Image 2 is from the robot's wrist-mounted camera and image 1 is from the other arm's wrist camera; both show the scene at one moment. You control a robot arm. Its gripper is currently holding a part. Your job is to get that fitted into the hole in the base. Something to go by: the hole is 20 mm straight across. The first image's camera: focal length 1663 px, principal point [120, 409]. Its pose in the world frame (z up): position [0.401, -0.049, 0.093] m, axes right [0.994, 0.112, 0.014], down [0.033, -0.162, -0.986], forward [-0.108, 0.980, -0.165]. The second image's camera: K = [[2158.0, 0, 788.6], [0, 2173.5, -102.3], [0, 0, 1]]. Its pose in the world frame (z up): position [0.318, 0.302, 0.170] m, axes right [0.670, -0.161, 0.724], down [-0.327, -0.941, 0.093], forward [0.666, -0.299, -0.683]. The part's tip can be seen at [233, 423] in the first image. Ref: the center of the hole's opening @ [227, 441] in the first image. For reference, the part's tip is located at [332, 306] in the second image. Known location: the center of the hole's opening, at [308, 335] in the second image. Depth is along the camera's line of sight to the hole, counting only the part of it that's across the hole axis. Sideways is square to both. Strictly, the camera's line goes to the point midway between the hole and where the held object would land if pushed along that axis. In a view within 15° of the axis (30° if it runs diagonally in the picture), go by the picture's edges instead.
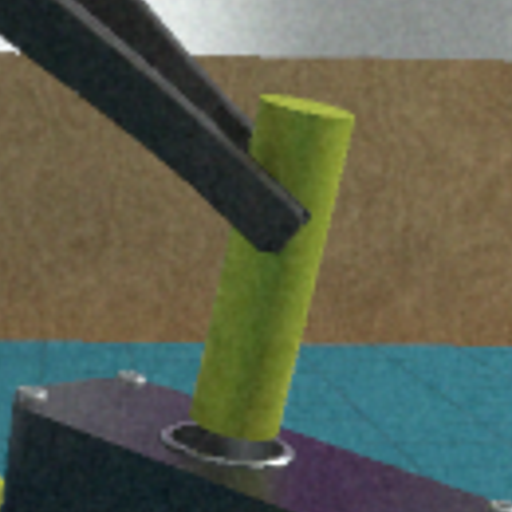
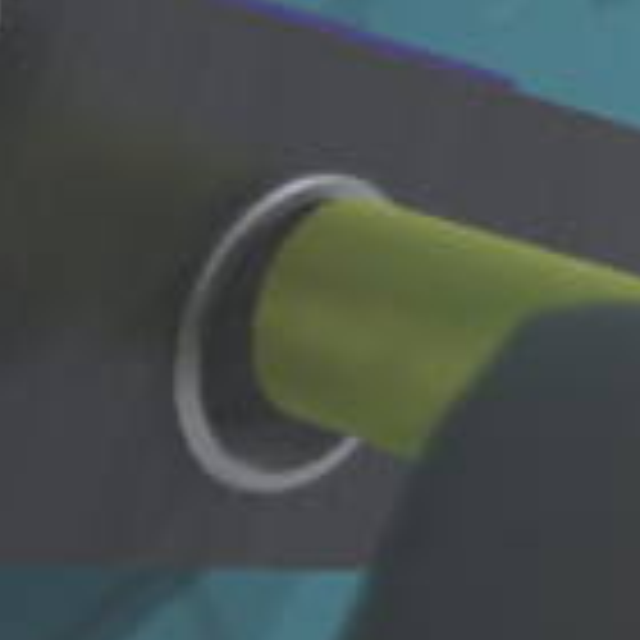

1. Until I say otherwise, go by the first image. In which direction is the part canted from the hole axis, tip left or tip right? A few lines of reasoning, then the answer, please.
Tip at [233, 423]
50 mm back along its center line: [299, 140]
If it were straight, that would be at [277, 134]
The difference has a component of 22.6 px right
At about 6.1 px/mm, that's 22.6 / 6.1 = 3.7 mm
Its tail end leans asin(3.7 / 50) = 4° that way, so its tip points left
Final answer: left

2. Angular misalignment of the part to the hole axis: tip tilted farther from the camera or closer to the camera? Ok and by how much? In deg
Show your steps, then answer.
If it were straight, the part would be seen about 75° from end-on
It's seen about 72° from end-on
Its tail end leans 75 - 72 = 3° closer to the camera, so its tip points farther from the camera
Final answer: 3° farther

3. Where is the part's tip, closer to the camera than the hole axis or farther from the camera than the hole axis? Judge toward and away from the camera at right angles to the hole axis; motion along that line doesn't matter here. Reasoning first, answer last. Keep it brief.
The first image: tip at [233, 423], hole at [227, 441]
The second image: tip at [332, 306], hole at [308, 335]
Let g be the gap along the axis, d the offset away from the first image's camera, and s the offset to the right in the first image
s ≈ 0.5 mm
In the first image it looks 3.4 mm out along the axis: 0.96 g + 0.27 d = 3.4
In the second image it looks -2.4 mm across the axis (down is positive): -0.72 d - 0.7 s = -2.4
Solving: g = 2.7 mm, d = 2.8 mm
Final answer: farther
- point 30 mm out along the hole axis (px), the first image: [253, 271]
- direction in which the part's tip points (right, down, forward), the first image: [-0.20, 0.93, 0.32]
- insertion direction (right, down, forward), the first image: [-0.13, 0.96, 0.26]
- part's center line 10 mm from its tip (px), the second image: [441, 342]
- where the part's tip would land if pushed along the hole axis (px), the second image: [306, 297]
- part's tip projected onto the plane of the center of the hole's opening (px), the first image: [231, 437]

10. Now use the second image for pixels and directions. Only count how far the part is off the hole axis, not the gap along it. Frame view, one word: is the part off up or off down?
up

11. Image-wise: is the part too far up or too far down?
Too far up
